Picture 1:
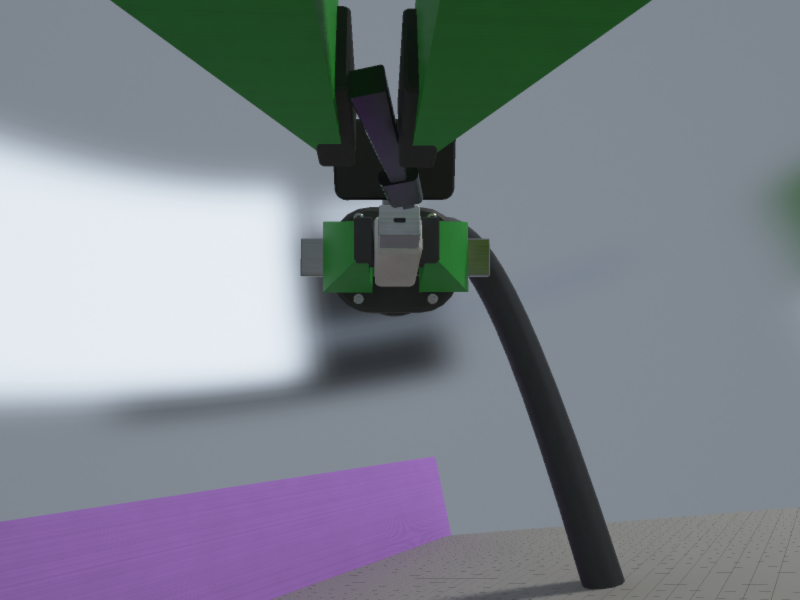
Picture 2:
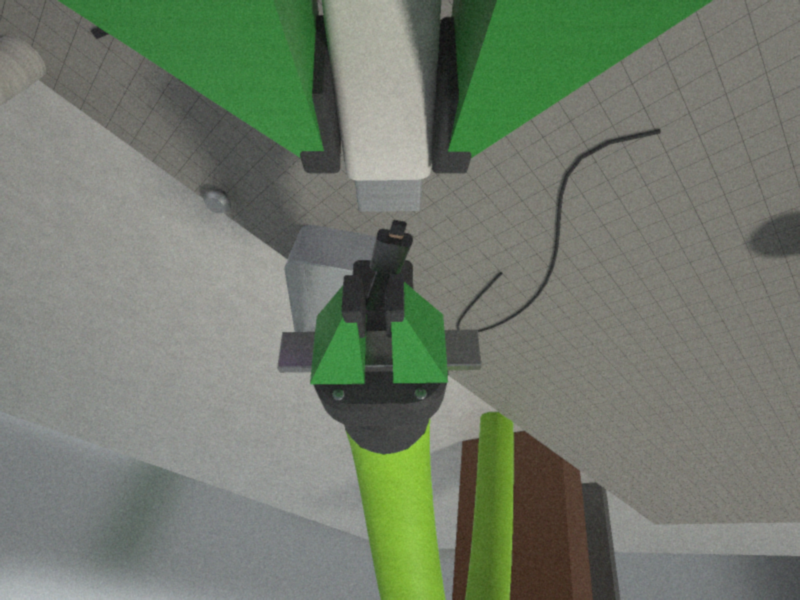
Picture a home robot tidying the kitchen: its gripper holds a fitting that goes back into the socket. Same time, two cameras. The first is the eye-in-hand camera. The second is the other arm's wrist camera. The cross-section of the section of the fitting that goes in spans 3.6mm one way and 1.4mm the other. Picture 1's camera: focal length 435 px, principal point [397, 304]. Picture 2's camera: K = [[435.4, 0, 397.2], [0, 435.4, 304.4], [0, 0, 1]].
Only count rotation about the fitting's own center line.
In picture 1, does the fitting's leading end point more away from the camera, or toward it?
away
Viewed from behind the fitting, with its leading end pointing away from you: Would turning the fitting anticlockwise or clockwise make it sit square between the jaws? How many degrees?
8° clockwise
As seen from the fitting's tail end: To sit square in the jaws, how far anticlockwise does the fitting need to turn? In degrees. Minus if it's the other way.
-8
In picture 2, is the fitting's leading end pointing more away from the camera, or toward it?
toward
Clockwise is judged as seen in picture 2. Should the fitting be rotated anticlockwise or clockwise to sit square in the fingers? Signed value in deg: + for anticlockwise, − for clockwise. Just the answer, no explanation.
+8
